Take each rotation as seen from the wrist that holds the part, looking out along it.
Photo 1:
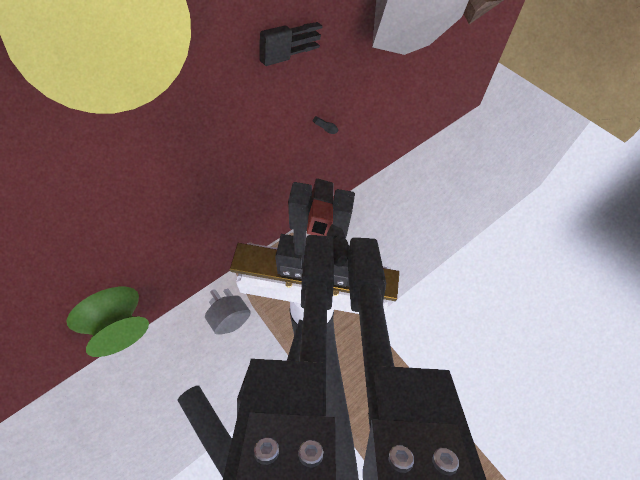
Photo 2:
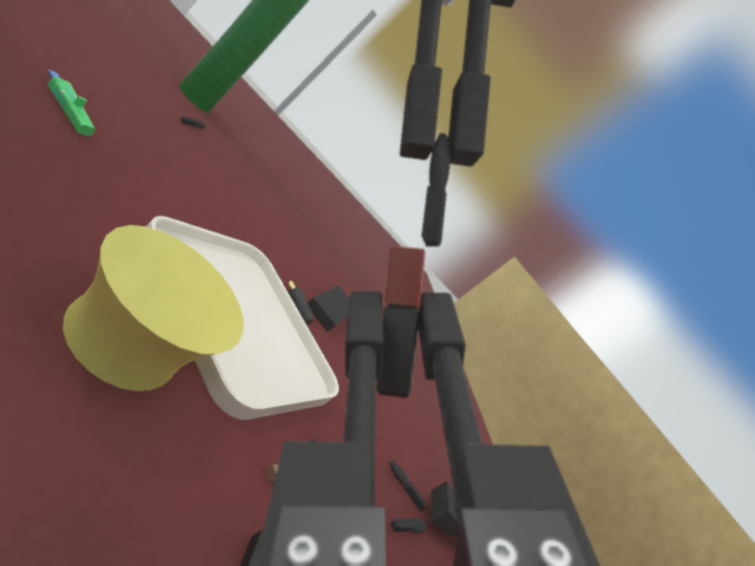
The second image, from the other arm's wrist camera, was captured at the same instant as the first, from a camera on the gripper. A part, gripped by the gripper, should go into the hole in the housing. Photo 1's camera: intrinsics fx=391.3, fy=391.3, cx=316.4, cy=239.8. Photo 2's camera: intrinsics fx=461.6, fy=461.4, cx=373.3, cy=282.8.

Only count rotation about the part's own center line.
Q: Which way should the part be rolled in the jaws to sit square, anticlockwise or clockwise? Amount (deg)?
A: anticlockwise, 23 degrees
